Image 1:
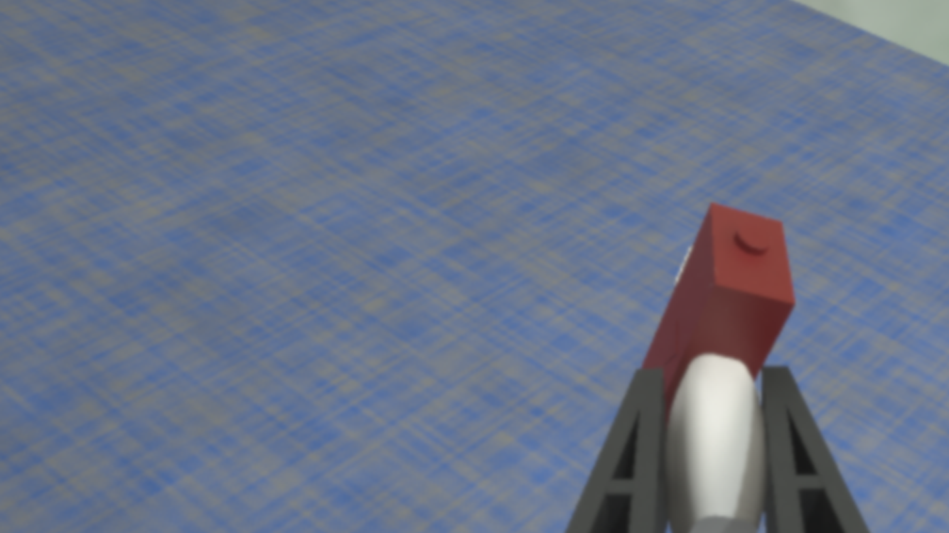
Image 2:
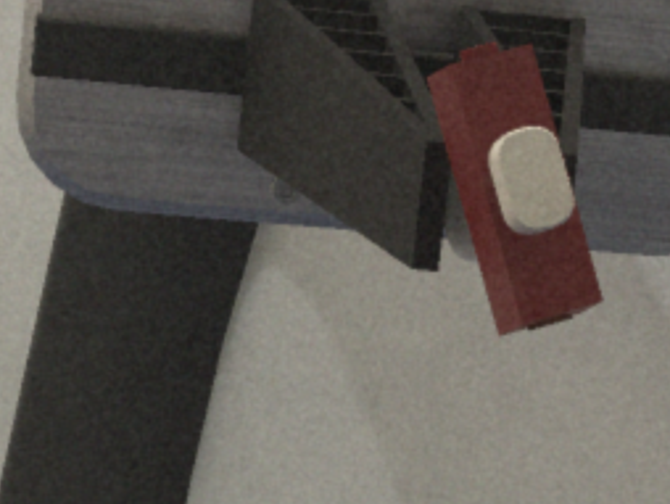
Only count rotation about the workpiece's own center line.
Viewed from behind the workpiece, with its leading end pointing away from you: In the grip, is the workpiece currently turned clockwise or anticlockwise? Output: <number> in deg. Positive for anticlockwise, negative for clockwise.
-20

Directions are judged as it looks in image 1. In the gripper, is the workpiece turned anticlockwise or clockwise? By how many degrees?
Clockwise, 20°

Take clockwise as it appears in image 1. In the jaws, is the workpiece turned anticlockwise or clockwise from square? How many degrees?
Clockwise, 20°

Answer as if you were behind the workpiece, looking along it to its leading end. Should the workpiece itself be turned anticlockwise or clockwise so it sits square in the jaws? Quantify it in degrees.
Anticlockwise, 20°
